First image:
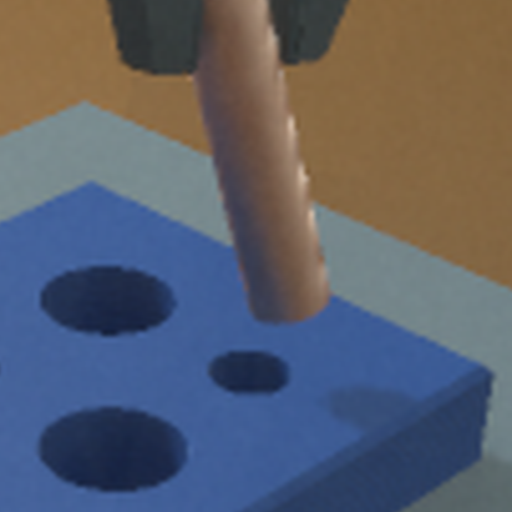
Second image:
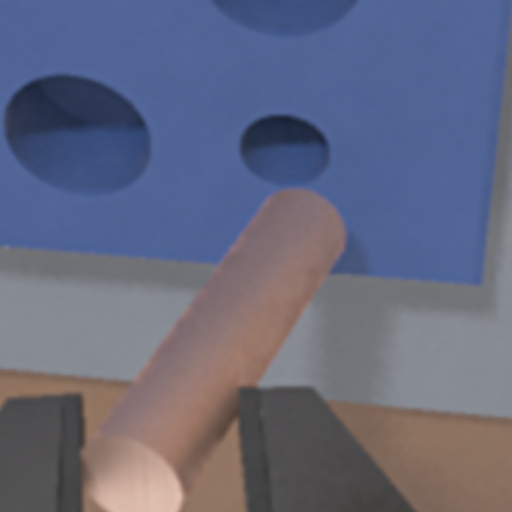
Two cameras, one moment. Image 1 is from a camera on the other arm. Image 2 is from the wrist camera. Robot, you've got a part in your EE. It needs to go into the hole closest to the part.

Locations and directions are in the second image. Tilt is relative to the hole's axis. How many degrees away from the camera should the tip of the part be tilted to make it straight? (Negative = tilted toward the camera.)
-8°

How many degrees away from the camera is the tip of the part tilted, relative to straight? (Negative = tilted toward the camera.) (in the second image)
8°

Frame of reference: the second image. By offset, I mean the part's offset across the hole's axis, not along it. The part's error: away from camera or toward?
Away from the camera.

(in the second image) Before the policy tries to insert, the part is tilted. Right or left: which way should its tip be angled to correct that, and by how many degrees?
Left, 14 degrees

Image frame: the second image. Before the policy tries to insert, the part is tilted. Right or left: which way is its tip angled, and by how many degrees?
Right, 14 degrees

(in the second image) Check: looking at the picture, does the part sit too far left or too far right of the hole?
Too far right

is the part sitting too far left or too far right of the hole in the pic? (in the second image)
too far right
